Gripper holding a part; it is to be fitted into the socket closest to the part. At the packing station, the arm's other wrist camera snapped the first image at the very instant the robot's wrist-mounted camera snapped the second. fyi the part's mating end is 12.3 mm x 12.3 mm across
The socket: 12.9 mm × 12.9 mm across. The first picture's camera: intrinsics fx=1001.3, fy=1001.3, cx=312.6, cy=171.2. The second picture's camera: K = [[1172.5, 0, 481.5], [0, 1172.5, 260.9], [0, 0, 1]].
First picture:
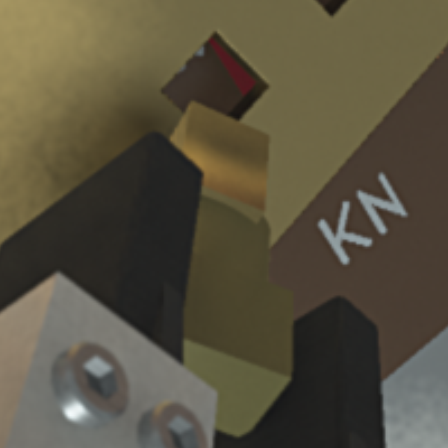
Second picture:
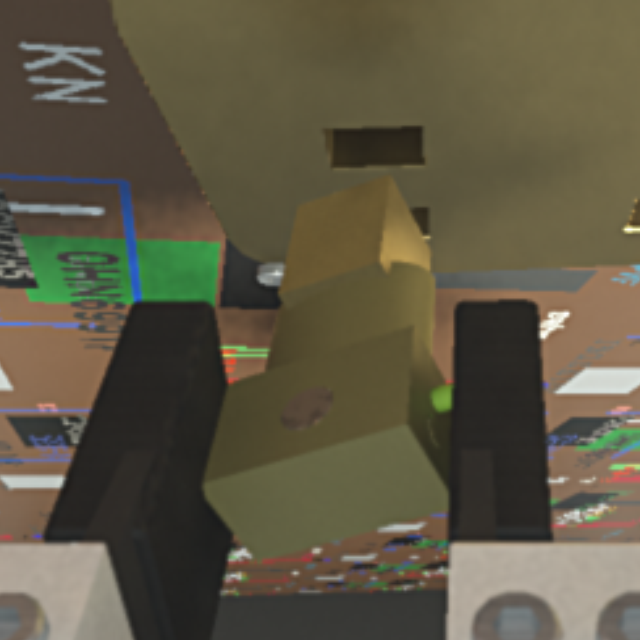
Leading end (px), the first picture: (213,147)
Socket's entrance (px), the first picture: (217,88)
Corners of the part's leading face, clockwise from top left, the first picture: (193,101), (267,133), (231,190), (160,160)
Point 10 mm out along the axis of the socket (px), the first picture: (238,95)
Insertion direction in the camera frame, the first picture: [-0.40, -0.18, 0.90]
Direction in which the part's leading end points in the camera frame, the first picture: [0.00, -0.60, 0.80]
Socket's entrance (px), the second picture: (375,148)
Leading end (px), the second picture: (365,226)
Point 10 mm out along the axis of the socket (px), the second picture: (377,218)
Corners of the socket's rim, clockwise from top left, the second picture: (323,129), (422,126), (424,166), (332,169)
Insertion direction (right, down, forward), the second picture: [-0.05, -0.94, 0.33]
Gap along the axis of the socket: 14 mm
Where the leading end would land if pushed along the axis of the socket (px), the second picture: (364,120)
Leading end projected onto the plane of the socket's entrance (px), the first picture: (184,132)

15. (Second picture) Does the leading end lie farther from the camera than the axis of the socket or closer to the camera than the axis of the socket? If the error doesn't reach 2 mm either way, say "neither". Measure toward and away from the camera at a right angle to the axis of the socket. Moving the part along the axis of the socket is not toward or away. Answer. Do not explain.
Closer

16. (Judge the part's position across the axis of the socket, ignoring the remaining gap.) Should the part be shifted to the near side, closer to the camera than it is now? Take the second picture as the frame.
No

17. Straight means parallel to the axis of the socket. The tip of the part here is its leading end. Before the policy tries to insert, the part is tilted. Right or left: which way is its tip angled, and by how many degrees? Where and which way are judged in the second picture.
Right, 5 degrees

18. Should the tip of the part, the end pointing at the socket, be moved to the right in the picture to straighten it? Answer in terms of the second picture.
No

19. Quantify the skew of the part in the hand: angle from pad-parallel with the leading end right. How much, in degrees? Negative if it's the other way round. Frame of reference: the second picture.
0

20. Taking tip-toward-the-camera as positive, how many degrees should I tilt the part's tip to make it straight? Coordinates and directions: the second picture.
34 degrees

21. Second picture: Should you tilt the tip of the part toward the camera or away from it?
toward

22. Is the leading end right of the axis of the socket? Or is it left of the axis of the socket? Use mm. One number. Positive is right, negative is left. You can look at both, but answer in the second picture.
-1

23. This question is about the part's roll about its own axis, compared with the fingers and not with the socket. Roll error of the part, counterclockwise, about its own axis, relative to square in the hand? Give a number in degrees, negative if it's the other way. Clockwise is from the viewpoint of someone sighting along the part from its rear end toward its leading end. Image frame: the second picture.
+22

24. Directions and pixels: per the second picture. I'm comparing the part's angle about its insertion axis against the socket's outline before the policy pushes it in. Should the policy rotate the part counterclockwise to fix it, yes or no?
No.

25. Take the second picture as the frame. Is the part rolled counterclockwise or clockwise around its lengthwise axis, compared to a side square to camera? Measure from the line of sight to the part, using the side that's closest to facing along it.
Counterclockwise
